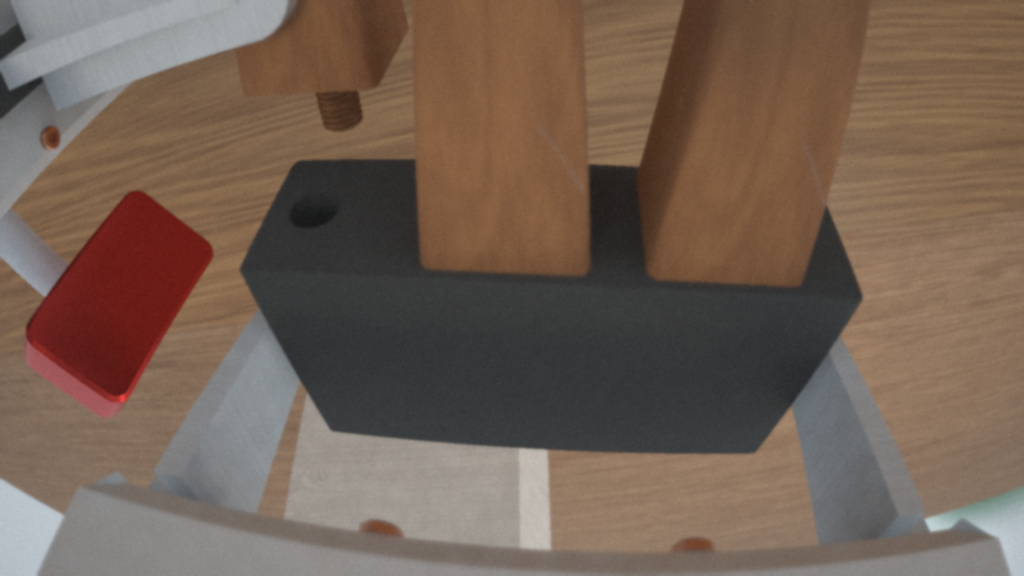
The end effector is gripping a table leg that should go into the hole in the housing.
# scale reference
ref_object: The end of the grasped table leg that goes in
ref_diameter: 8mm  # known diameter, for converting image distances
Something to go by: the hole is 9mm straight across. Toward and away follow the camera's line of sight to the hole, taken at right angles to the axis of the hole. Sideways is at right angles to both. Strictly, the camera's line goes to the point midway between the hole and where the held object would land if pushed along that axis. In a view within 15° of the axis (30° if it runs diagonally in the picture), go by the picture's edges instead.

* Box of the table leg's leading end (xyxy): [324, 110, 363, 133]
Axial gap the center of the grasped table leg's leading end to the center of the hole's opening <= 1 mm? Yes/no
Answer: No
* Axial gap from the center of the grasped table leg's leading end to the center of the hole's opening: 3 mm
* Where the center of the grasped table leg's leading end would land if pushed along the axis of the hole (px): (347, 136)
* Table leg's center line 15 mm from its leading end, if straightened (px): (327, 52)
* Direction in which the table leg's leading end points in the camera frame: [0.02, 0.65, 0.76]
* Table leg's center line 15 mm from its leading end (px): (327, 52)
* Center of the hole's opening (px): (314, 209)
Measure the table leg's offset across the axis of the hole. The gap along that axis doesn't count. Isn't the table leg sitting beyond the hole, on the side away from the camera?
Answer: Yes
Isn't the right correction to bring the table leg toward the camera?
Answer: Yes
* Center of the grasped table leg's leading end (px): (343, 121)
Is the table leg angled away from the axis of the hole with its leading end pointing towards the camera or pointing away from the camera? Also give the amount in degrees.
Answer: 0 deg
